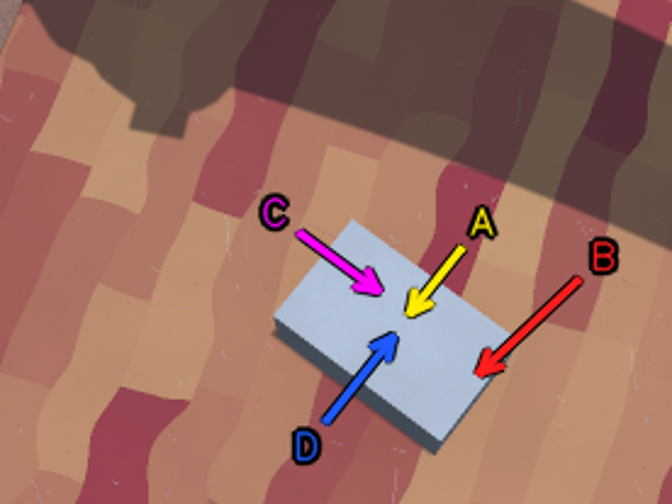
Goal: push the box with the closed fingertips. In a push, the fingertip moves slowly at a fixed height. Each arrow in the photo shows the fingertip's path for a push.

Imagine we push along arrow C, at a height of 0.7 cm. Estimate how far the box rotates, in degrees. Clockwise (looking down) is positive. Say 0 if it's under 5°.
8

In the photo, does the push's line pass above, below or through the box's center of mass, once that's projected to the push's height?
Above it

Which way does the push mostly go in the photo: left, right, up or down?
right

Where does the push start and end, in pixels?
From (300, 233) to (377, 290)
